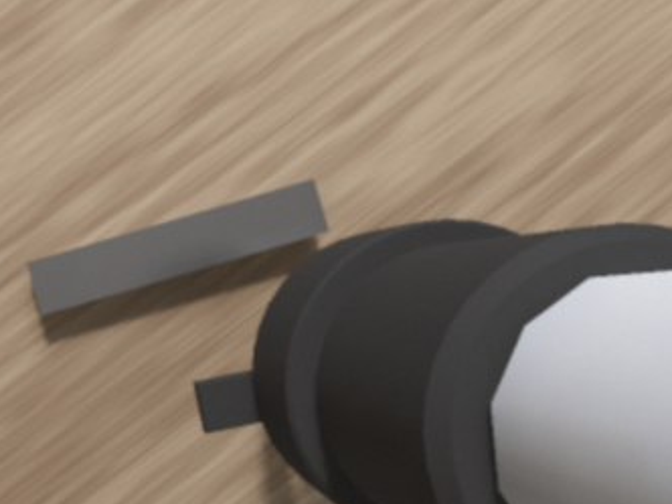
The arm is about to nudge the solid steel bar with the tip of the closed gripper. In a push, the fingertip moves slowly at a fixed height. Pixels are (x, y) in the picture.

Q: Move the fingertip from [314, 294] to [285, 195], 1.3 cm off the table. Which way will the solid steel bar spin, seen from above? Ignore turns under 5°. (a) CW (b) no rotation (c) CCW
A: c

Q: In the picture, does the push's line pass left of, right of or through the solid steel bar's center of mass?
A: Right of it
